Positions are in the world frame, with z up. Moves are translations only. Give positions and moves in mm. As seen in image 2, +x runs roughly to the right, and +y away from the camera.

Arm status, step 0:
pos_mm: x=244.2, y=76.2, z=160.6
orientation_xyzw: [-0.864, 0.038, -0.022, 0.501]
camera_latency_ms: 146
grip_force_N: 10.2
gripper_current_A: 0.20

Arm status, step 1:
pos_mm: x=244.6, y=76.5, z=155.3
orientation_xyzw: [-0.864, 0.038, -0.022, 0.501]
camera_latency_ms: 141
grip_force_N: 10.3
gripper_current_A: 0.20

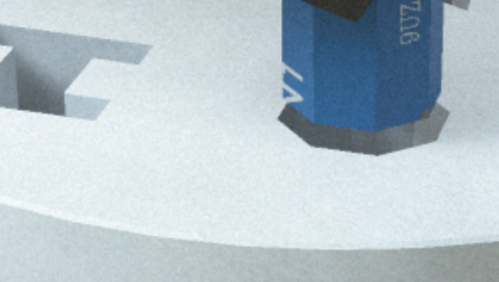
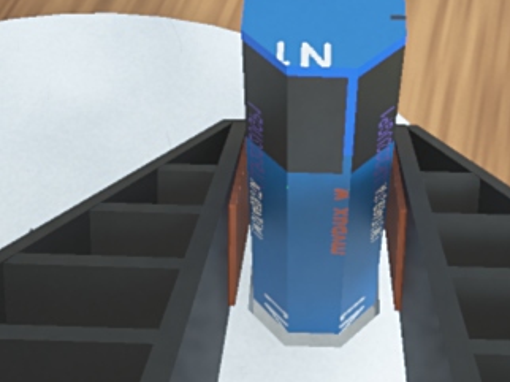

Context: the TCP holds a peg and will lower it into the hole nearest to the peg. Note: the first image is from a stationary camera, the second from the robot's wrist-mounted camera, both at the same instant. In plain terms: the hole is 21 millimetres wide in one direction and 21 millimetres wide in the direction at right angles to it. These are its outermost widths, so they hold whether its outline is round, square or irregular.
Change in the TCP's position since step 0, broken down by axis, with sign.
x=0.4, y=0.3, z=-5.3
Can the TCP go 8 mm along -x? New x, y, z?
x=236.6, y=76.5, z=155.3
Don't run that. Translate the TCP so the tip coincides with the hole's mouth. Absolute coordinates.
x=244.6, y=76.8, z=152.4
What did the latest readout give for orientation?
[-0.864, 0.038, -0.022, 0.501]
